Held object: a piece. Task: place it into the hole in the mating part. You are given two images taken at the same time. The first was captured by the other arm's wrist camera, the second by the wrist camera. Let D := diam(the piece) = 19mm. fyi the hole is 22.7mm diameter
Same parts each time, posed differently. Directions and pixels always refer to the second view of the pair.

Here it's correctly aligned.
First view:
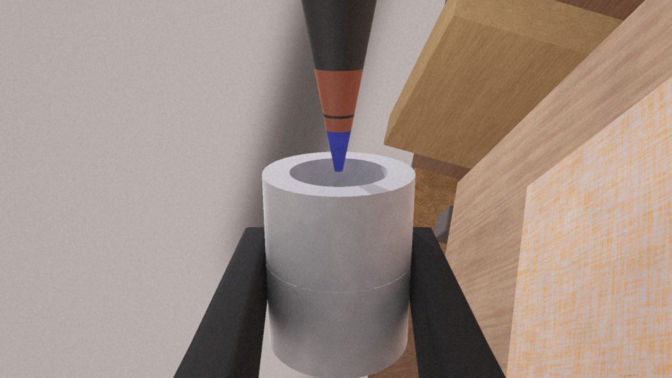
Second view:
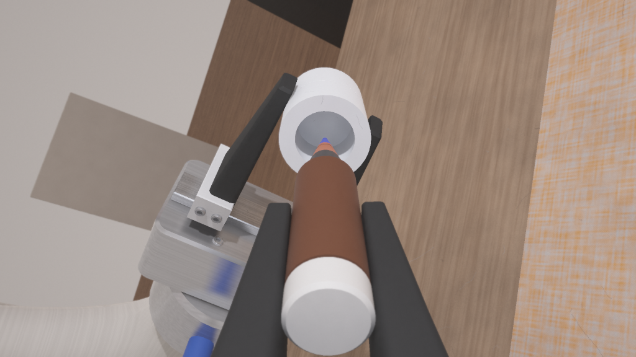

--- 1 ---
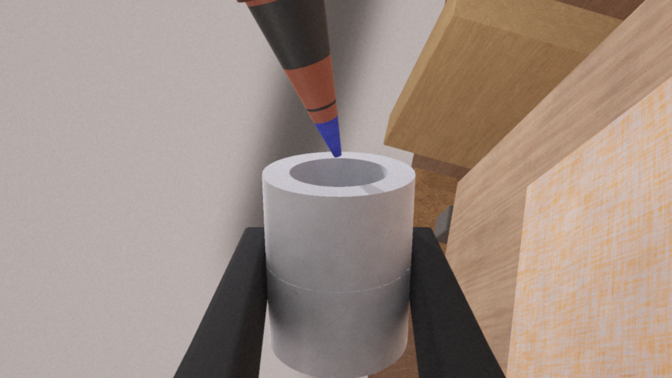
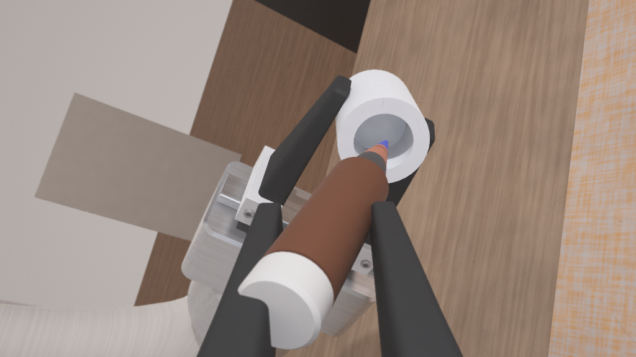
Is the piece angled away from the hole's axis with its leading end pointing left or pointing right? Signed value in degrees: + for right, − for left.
18
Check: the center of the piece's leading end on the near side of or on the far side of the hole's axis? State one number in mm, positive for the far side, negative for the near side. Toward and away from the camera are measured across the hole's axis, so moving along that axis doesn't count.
-1

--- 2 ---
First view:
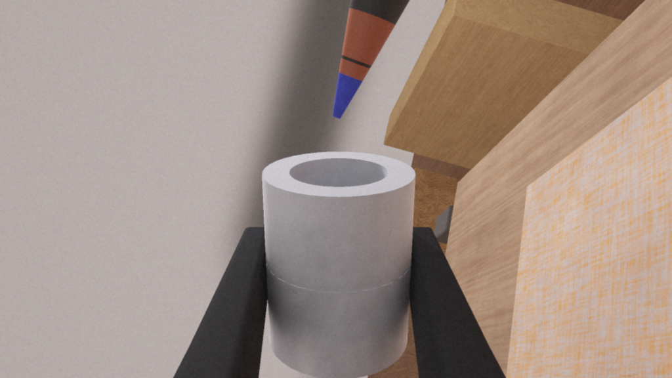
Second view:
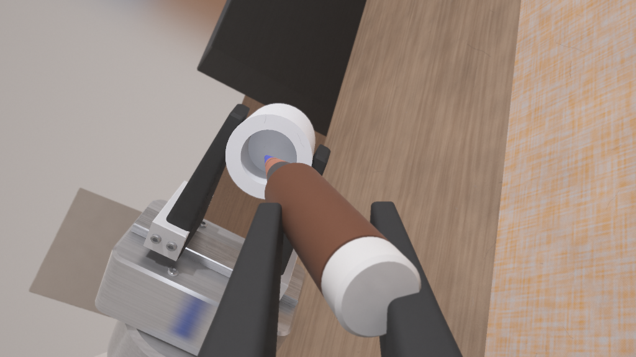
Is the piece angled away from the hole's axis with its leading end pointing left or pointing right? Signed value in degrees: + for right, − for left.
-19
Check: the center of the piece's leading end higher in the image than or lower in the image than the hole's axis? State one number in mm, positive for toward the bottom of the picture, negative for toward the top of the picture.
-3

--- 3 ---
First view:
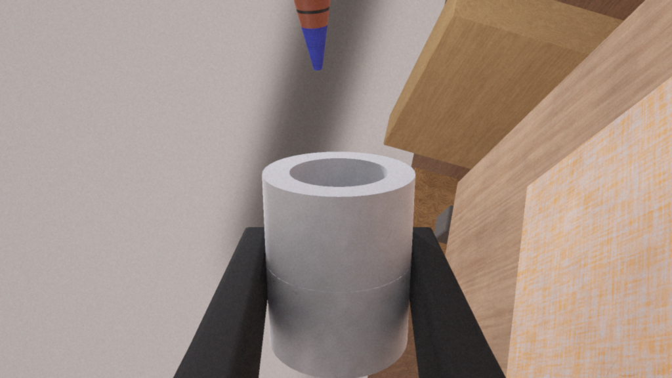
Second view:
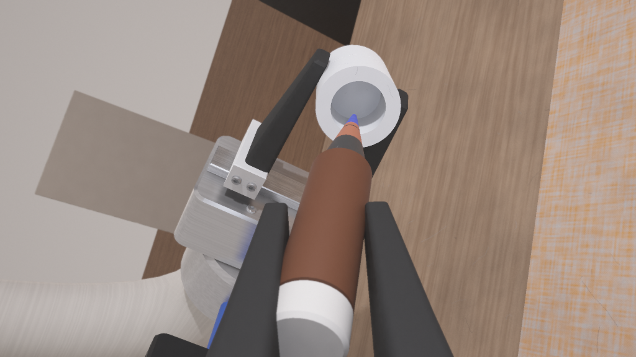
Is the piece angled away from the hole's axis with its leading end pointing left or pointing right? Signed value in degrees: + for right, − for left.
11
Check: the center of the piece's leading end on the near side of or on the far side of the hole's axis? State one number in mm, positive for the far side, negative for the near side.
-5

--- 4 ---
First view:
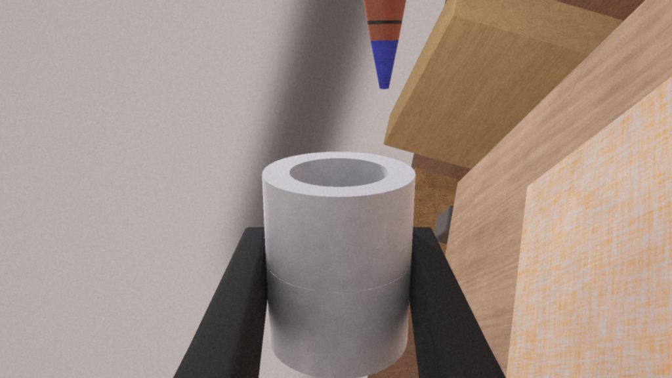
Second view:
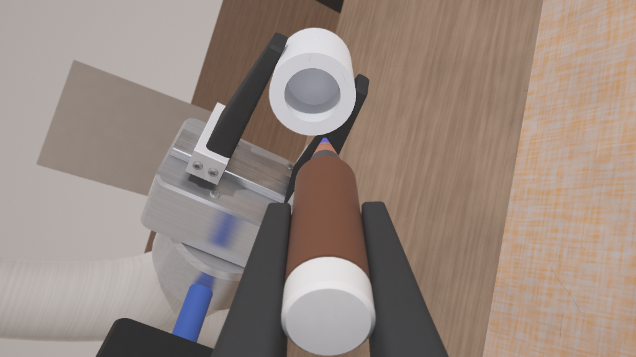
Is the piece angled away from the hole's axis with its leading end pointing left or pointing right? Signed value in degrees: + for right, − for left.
0
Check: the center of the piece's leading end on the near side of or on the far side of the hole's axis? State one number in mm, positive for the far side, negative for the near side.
10
